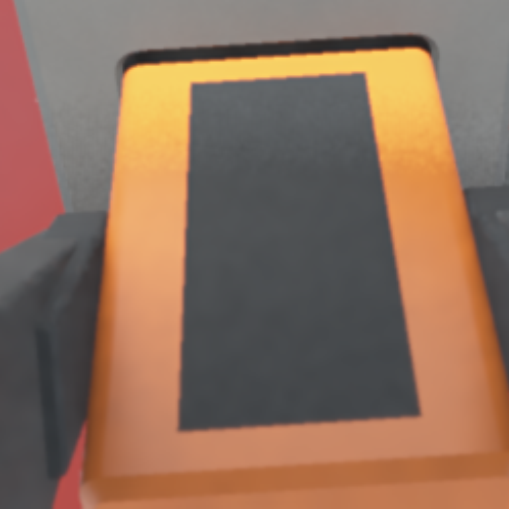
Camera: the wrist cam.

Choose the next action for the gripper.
It's lined up and straight, so slide it straight in.
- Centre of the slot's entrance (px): (279, 100)
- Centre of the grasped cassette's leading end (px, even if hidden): (279, 101)
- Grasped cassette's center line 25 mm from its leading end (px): (289, 255)
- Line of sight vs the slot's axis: 41.7°
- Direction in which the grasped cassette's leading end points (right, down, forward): [-0.04, -0.61, 0.79]
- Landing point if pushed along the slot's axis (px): (279, 100)
